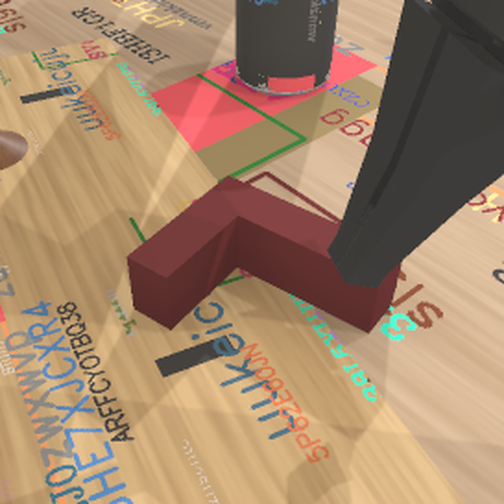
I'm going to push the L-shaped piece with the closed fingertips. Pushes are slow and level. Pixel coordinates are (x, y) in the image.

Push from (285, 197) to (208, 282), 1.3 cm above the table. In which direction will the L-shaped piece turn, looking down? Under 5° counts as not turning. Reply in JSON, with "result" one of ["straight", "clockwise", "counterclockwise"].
{"result": "counterclockwise"}
